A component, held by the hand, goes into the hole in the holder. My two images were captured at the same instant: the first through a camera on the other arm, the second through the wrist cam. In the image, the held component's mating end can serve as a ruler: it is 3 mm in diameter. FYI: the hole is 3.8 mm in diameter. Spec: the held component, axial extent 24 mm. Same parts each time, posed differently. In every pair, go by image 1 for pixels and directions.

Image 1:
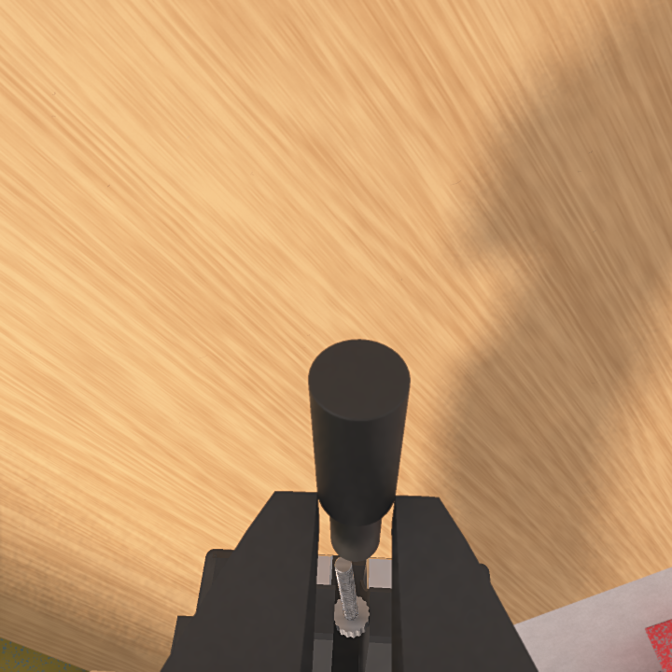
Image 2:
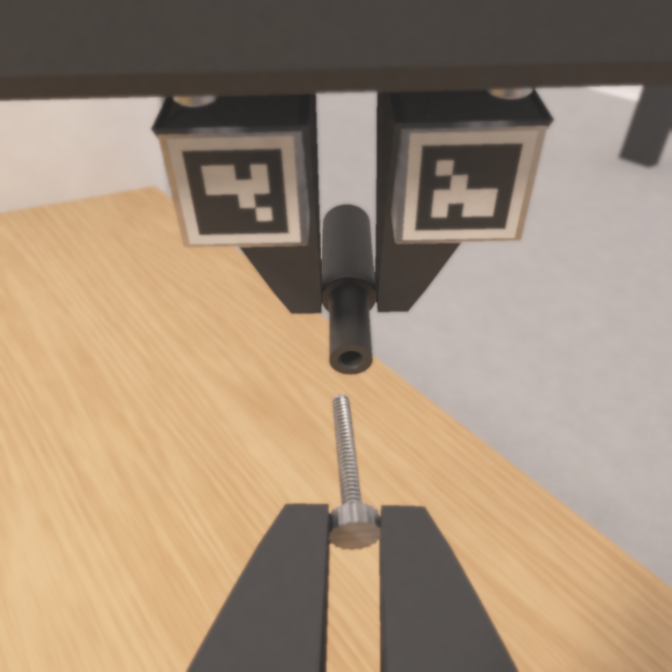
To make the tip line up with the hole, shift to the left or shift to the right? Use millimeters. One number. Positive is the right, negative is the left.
+2
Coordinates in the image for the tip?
[343, 564]

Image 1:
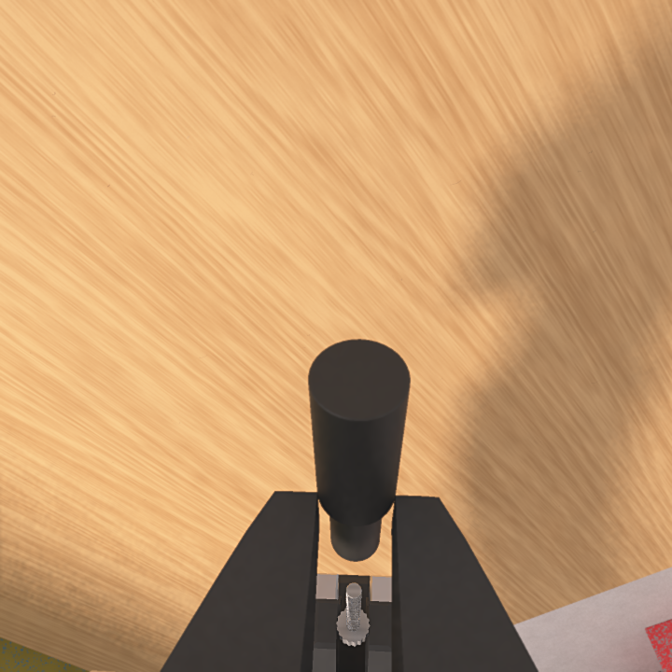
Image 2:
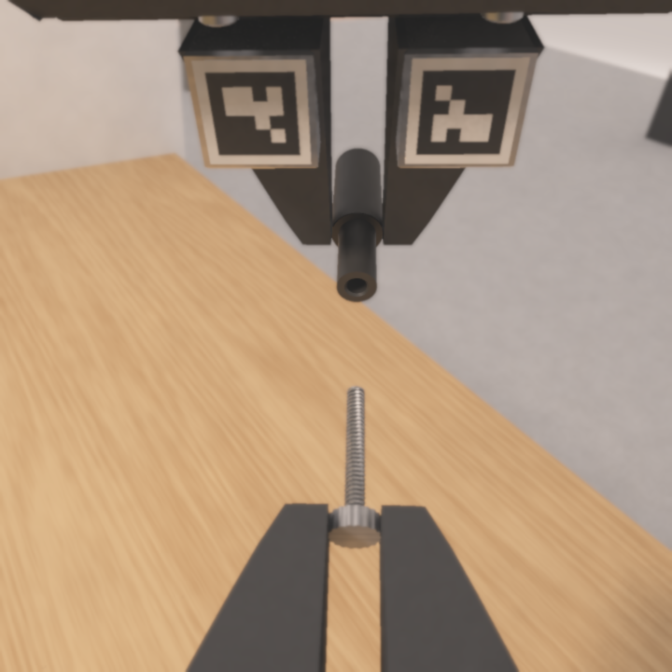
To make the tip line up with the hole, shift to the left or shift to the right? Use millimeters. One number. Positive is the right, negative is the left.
0
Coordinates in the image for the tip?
[353, 590]

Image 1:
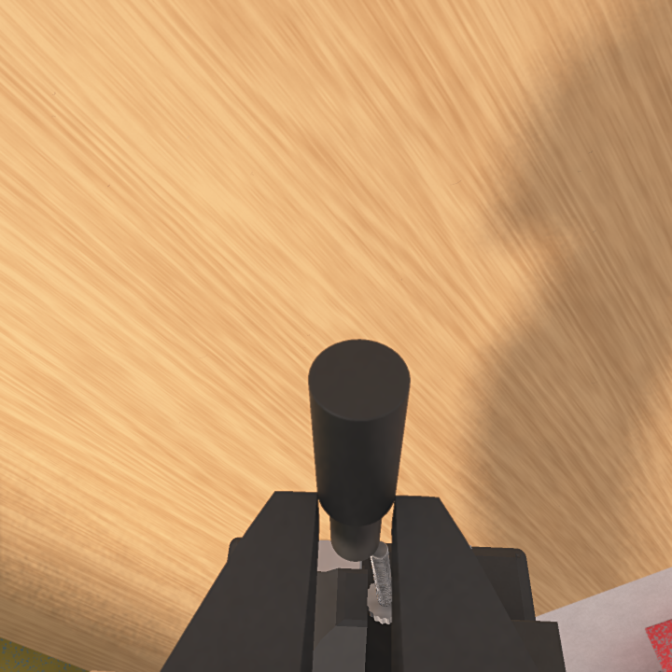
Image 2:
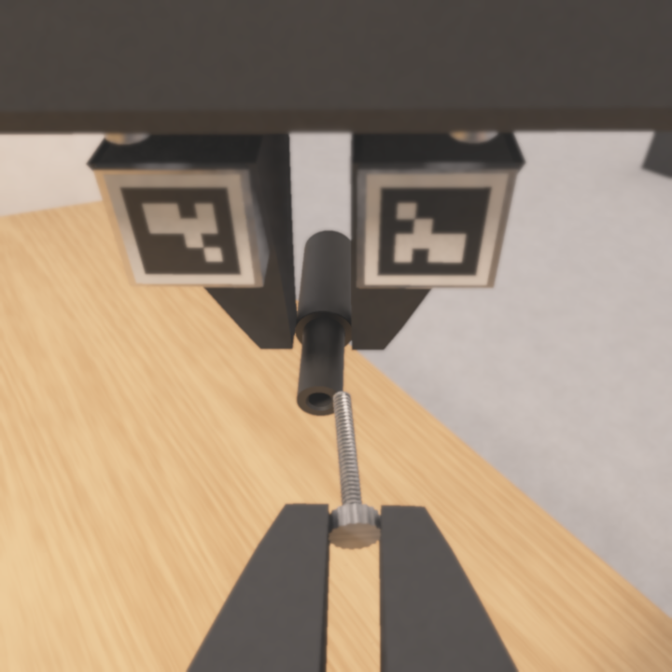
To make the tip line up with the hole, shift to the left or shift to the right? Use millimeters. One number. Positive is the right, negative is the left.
-4
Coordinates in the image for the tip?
[378, 549]

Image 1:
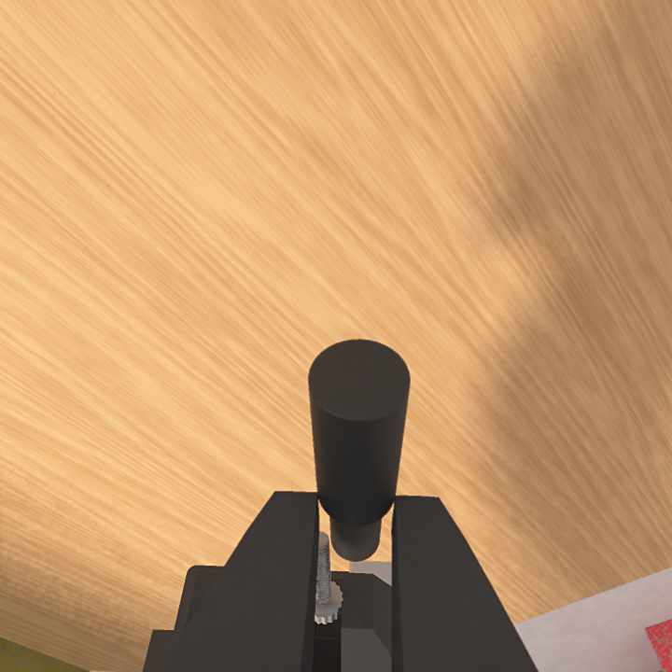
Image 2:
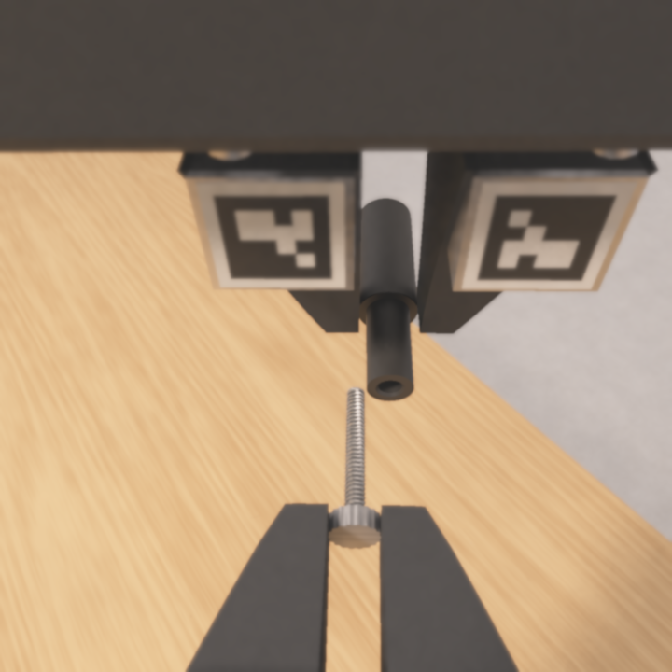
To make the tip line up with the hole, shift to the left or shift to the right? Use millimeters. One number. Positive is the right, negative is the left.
+6
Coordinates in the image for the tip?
[320, 539]

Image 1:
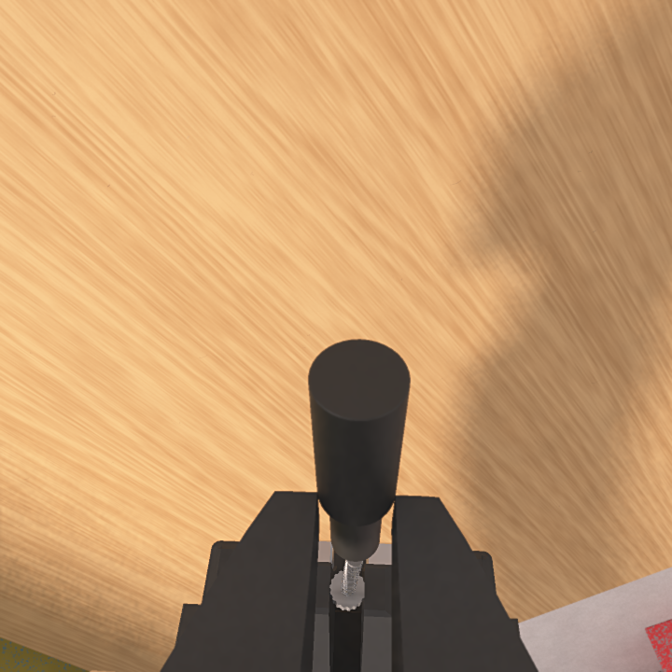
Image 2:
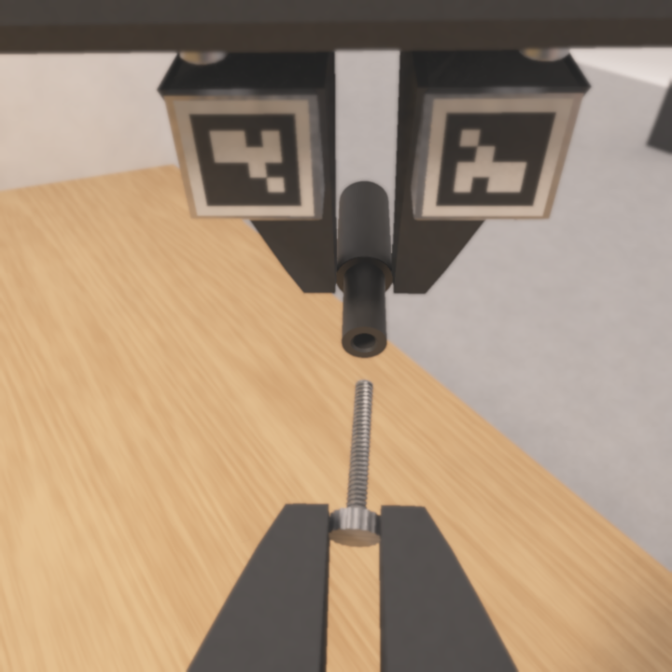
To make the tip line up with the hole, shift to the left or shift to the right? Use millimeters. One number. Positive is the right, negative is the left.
0
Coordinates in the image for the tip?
[354, 558]

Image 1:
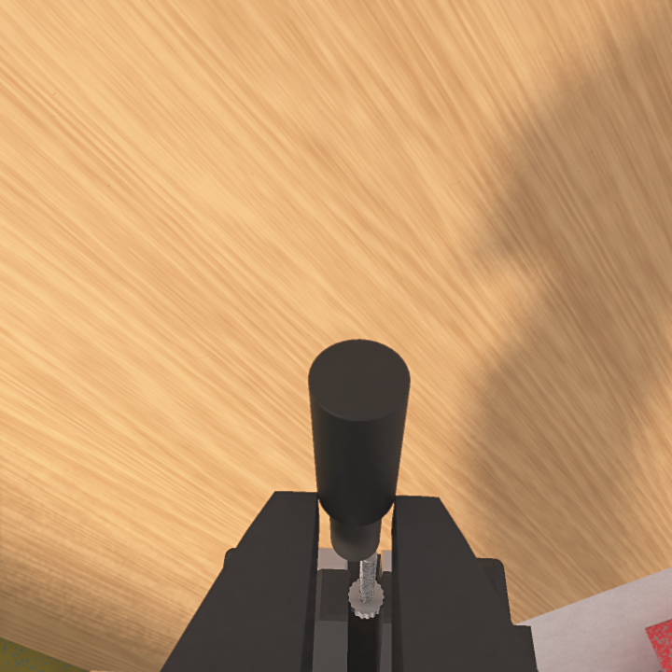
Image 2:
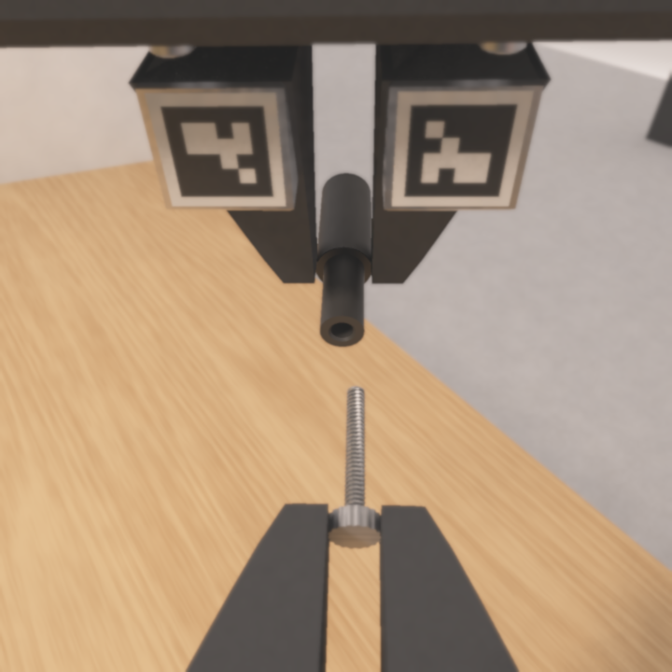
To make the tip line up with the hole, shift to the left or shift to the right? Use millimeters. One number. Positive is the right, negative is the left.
-2
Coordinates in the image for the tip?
[369, 554]
